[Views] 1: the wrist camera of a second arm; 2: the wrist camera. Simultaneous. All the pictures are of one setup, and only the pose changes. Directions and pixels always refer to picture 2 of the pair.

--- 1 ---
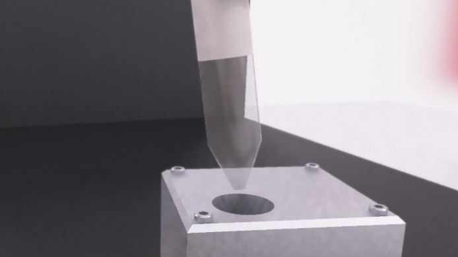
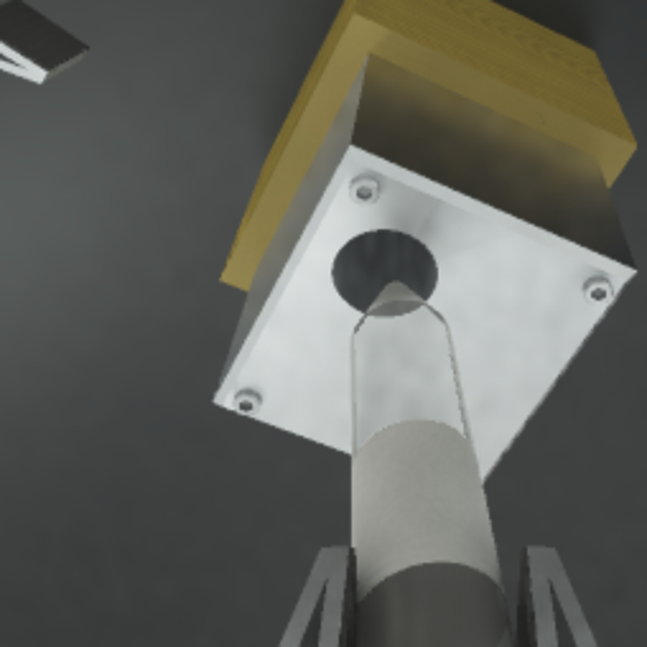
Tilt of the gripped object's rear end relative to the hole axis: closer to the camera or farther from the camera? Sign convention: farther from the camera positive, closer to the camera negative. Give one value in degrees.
-6.0
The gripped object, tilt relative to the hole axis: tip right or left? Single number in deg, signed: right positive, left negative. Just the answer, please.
-5.9
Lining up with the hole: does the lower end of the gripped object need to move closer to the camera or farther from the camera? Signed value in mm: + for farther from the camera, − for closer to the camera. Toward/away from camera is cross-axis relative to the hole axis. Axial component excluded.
0.0
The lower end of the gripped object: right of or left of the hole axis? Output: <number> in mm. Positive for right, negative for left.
2.1

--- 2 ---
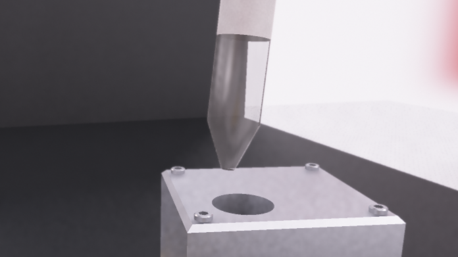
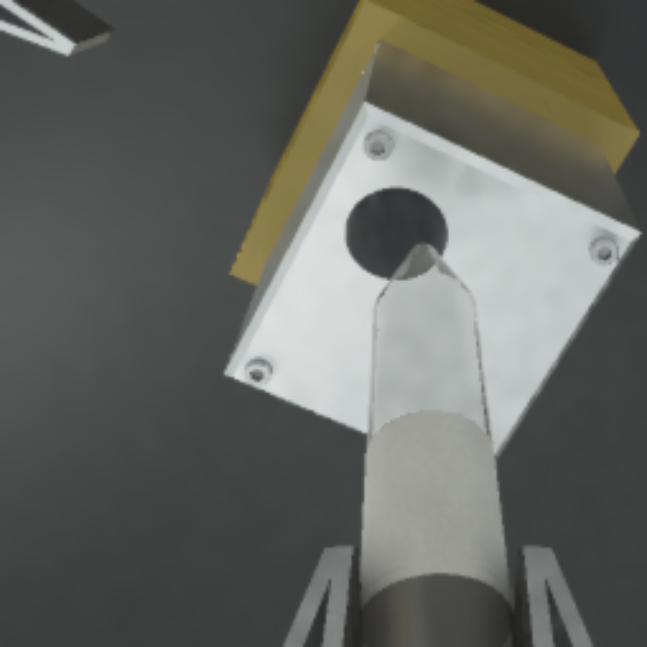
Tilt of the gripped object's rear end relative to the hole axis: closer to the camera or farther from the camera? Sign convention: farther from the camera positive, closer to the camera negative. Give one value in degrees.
7.7
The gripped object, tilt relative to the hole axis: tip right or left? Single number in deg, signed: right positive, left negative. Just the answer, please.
-2.8
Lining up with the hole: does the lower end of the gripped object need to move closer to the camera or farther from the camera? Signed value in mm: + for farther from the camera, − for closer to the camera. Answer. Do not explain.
2.5
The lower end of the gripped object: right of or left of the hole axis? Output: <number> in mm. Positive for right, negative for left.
4.9

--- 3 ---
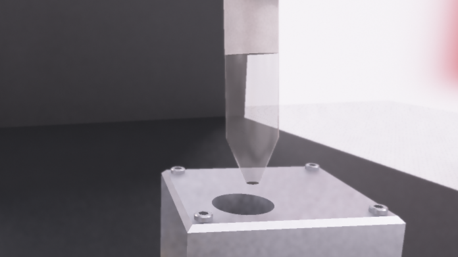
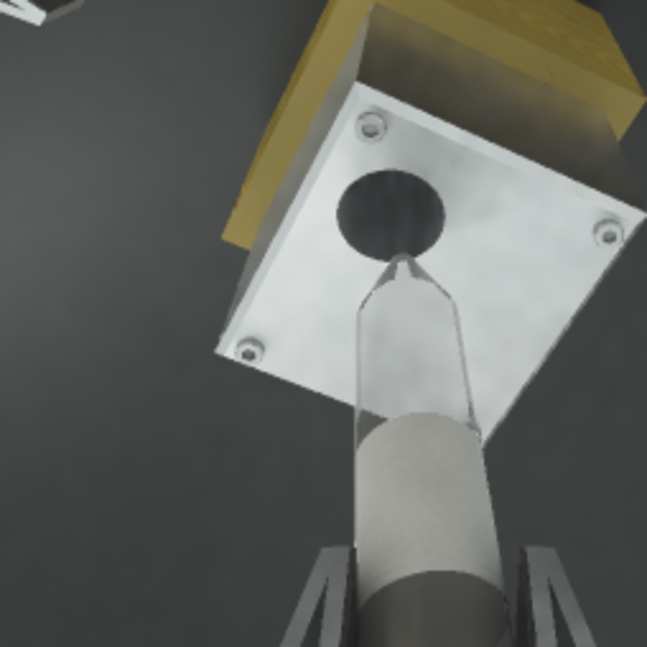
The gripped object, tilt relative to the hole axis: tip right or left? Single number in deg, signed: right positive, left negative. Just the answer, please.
-5.3
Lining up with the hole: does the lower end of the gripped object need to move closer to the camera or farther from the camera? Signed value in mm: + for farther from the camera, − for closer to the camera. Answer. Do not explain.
-5.7
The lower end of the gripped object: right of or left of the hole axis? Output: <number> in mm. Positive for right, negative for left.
2.6

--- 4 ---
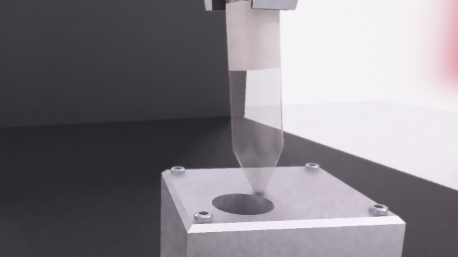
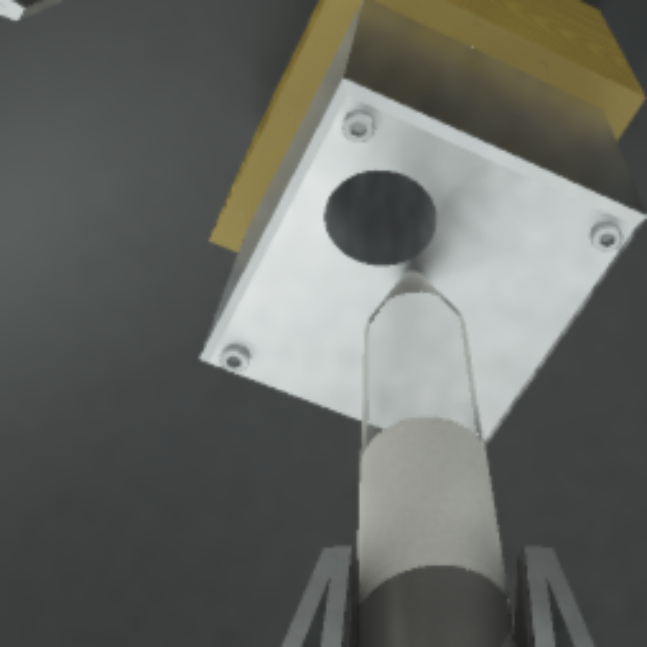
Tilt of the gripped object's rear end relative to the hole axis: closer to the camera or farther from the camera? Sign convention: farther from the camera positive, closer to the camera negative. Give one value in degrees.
-3.7
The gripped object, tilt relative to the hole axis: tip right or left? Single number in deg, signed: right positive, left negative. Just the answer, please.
-3.6
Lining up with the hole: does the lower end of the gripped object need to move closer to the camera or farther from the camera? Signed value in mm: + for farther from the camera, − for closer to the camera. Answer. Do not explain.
-11.8
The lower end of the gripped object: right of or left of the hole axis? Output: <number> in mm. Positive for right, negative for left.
6.2

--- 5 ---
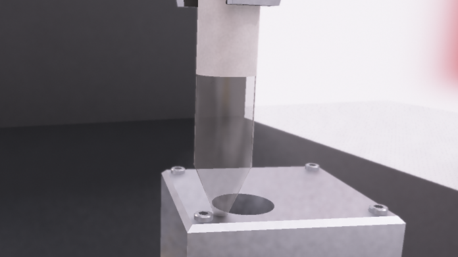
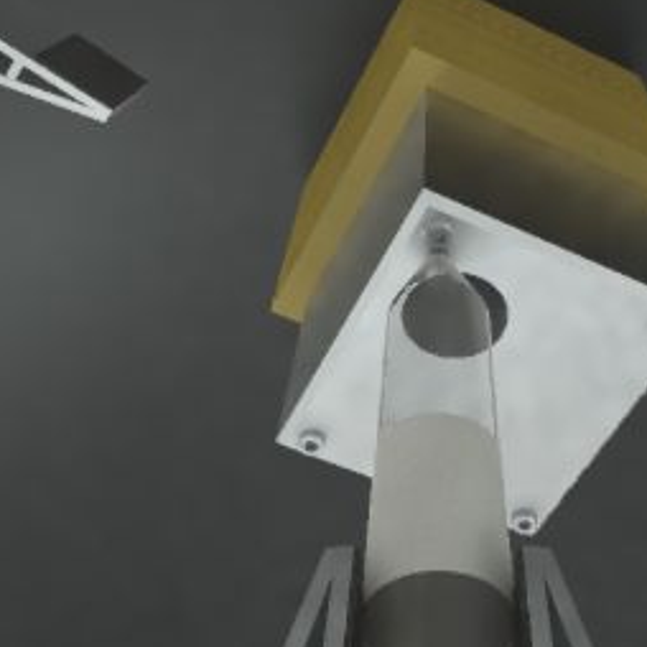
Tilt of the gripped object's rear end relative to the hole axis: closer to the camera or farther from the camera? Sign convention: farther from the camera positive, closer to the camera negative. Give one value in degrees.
0.0
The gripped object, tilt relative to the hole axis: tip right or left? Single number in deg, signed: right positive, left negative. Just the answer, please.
0.0
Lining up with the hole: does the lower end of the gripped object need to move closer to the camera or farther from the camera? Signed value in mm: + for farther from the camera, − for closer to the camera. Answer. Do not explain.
11.6
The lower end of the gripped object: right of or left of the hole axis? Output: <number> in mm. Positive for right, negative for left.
-2.8

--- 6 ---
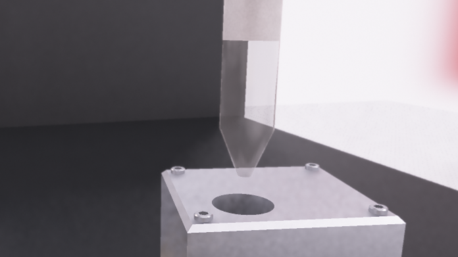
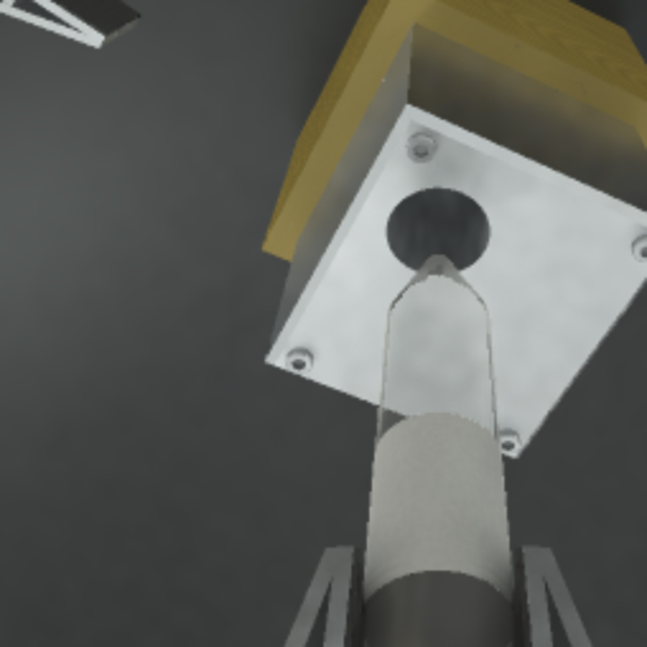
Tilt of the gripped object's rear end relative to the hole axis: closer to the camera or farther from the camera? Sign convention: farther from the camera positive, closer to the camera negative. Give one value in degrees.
0.0
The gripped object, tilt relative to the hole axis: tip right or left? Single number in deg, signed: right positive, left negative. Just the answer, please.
0.0
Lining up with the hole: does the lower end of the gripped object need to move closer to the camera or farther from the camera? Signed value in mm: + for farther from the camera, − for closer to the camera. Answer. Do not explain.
0.0
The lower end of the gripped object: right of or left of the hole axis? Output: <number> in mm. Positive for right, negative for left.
0.0
